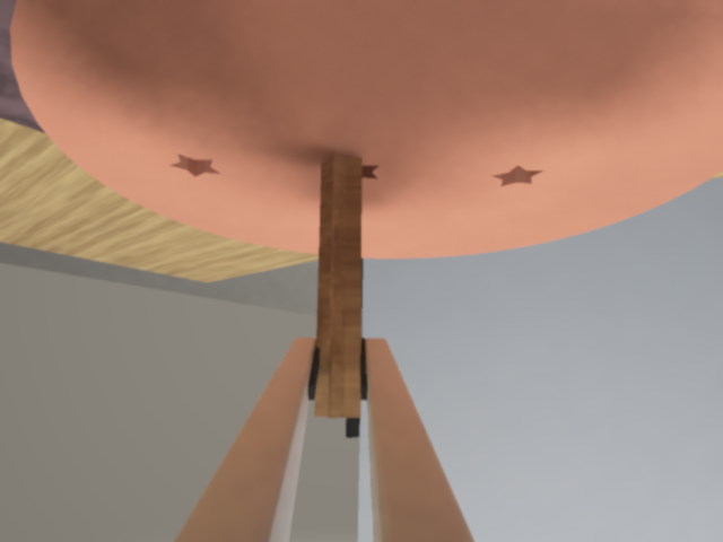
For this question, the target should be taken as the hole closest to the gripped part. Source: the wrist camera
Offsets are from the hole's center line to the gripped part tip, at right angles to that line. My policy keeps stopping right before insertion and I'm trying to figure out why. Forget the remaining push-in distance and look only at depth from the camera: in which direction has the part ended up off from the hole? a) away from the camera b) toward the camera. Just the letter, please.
b
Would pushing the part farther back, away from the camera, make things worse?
No
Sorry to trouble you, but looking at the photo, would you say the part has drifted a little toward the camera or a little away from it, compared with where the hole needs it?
toward
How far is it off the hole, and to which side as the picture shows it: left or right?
5 mm to the left
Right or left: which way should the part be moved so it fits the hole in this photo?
right
